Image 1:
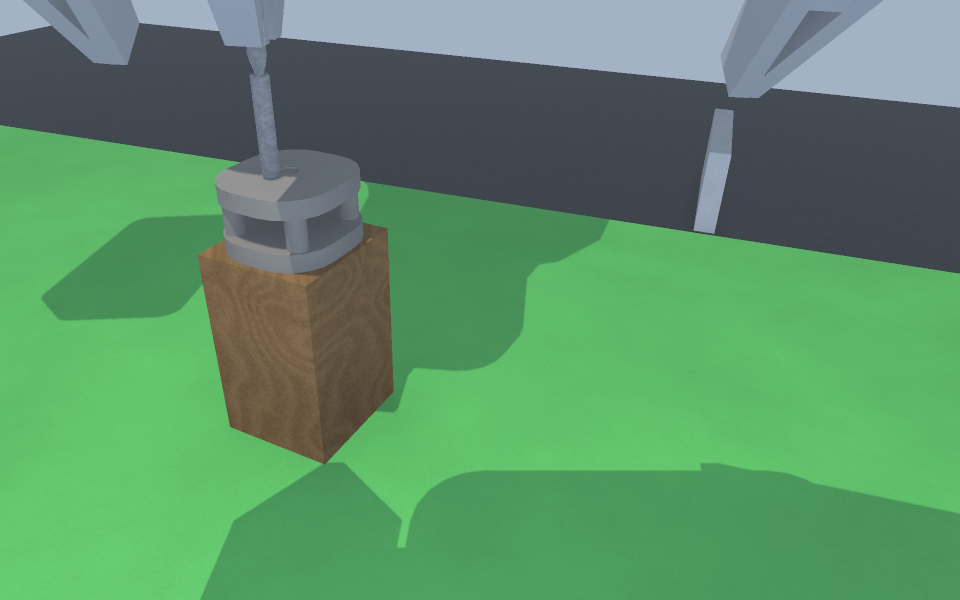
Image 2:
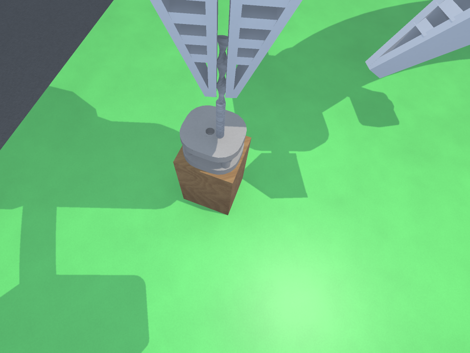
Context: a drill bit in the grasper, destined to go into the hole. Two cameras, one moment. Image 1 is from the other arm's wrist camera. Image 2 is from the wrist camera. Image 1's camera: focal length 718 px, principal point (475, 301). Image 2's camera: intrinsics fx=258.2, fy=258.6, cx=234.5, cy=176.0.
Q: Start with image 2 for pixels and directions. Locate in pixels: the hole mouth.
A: (210, 130)

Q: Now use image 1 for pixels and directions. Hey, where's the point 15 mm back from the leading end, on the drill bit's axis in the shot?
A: (263, 111)

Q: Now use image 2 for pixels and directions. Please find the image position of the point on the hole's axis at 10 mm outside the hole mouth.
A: (209, 117)

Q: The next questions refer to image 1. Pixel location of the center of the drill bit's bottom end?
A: (271, 176)

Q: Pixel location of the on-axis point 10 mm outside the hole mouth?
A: (284, 128)

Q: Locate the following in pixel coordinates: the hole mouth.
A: (289, 170)

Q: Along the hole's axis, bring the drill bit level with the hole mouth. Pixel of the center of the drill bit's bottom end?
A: (271, 177)

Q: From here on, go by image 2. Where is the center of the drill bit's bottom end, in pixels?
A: (219, 135)

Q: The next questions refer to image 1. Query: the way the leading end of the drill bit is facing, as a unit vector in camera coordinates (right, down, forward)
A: [-0.03, 0.86, 0.51]

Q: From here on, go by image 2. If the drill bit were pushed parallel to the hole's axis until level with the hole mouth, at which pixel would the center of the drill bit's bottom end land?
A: (219, 135)

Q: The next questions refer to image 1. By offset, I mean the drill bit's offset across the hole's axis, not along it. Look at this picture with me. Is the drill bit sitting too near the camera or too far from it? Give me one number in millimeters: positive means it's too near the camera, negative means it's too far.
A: +3.7 mm

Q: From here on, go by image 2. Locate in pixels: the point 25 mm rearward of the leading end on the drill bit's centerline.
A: (220, 98)
